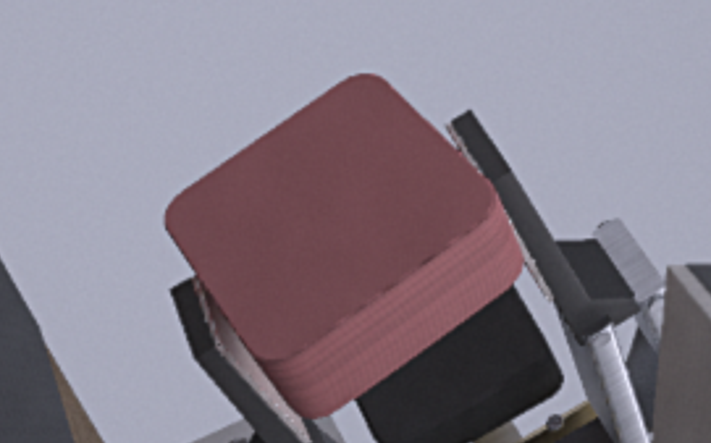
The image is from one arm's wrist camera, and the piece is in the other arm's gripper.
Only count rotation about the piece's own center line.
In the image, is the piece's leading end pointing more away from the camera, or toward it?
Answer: Toward
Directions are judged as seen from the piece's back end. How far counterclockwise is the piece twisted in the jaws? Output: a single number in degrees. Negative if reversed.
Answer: -10
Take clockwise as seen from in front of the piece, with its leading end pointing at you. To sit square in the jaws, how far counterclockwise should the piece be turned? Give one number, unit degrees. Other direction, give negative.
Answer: -10
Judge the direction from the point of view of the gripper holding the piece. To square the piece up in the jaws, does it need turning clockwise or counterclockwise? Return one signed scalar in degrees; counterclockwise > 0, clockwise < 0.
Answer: 10
